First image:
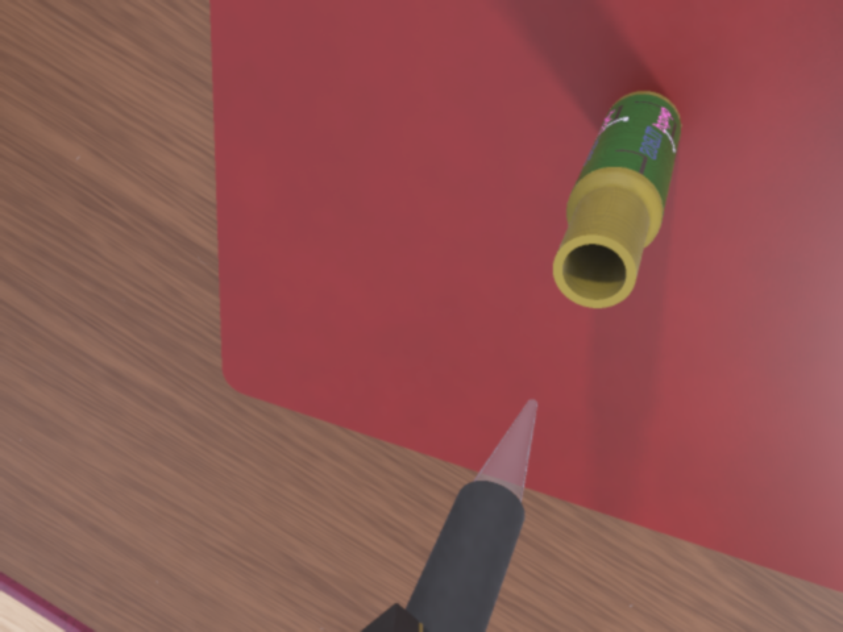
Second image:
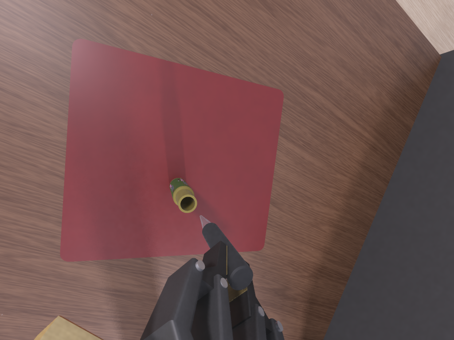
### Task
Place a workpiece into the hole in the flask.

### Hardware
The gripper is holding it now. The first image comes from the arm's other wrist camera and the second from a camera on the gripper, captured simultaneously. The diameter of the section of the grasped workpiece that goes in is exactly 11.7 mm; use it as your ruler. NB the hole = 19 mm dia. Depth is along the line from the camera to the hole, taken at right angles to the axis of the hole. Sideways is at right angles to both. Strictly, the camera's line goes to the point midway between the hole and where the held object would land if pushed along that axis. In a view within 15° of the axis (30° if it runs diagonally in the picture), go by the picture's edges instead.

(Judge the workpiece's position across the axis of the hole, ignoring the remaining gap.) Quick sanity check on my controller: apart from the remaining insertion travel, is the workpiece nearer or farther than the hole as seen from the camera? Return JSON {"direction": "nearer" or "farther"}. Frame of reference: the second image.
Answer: {"direction": "nearer"}
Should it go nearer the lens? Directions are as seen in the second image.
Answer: No
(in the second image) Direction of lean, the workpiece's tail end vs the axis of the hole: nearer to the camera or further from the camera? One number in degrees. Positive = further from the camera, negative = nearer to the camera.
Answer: 1
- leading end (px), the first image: [532, 403]
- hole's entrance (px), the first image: [593, 272]
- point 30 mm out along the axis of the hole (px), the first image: [576, 324]
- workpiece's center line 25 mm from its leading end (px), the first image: [505, 470]
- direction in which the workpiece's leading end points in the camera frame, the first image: [0.34, -0.49, 0.80]
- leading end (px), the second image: [200, 216]
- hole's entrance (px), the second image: [187, 203]
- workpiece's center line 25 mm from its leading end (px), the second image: [206, 225]
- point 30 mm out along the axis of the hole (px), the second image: [191, 210]
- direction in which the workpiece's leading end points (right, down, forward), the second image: [-0.34, -0.12, 0.93]
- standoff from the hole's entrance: 62.6 mm
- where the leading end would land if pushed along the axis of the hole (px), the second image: [191, 201]
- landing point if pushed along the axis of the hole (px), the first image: [577, 279]
